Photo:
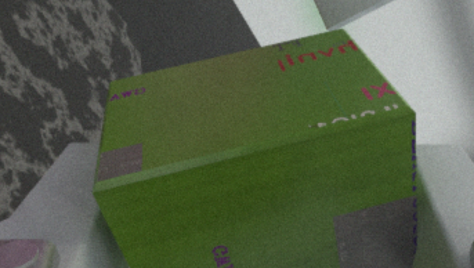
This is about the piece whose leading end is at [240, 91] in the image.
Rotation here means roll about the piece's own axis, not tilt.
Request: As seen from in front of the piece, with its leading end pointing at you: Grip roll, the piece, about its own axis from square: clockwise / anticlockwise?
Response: anticlockwise
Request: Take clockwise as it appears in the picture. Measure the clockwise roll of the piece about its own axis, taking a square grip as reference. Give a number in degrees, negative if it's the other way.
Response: -9.9
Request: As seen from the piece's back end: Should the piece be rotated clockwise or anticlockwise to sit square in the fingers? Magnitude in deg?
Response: anticlockwise, 9.9°
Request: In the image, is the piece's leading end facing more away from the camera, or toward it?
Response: toward
